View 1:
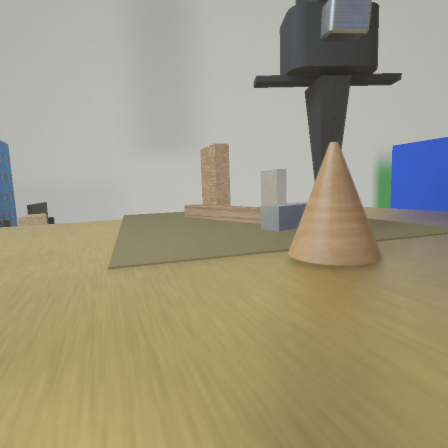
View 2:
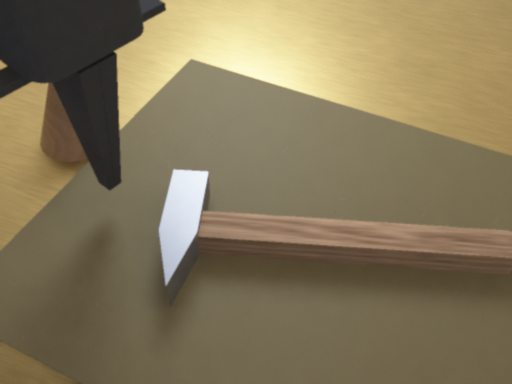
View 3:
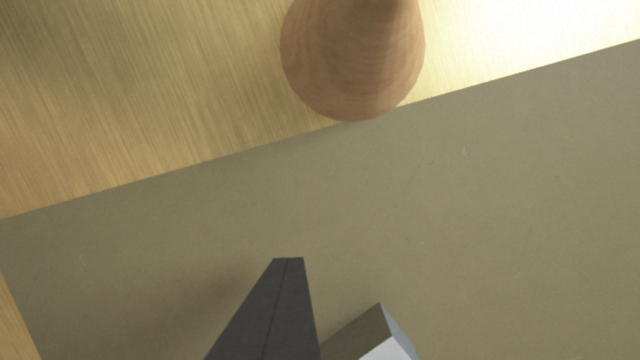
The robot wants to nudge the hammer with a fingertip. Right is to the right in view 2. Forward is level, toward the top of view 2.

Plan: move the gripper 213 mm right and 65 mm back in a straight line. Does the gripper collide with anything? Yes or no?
Yes
